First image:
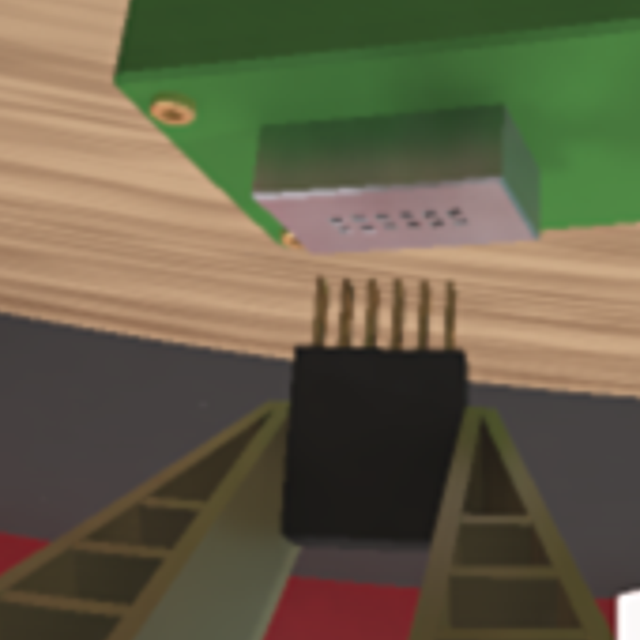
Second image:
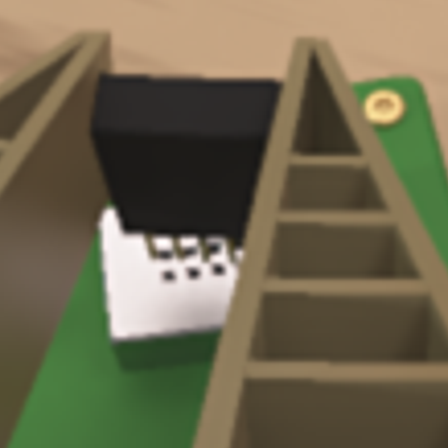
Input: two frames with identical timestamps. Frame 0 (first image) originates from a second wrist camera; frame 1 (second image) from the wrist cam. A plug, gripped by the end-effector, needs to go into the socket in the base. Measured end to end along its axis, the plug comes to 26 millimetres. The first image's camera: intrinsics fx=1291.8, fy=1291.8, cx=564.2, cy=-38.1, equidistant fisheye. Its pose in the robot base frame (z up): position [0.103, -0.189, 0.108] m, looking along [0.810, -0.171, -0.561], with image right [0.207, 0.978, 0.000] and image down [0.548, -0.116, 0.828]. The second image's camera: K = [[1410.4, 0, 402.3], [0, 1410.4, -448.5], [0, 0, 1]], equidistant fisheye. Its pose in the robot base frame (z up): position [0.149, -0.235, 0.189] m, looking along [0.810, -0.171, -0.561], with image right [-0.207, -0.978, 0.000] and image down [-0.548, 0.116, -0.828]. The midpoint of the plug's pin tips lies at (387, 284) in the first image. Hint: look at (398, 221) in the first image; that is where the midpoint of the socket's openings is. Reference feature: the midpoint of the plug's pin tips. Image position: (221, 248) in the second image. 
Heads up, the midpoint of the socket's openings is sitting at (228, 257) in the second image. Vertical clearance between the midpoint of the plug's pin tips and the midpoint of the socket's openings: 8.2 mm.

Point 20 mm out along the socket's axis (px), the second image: (208, 158)
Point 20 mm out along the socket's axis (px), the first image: (387, 409)
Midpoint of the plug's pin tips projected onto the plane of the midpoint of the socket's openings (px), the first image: (391, 209)
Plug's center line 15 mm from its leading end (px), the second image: (204, 171)
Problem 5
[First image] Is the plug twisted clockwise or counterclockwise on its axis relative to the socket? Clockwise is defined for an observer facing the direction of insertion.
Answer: Clockwise
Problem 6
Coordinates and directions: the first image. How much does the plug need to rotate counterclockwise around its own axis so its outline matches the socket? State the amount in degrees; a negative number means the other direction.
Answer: 11.9
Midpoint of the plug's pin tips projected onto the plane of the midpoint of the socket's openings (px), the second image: (229, 285)
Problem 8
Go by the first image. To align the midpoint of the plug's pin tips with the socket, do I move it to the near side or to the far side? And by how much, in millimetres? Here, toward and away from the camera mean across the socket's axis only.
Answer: 3.2 mm to the far side
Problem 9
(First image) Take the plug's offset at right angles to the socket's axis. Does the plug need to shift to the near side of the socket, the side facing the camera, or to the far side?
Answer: far
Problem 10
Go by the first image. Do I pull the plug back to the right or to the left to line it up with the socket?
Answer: right
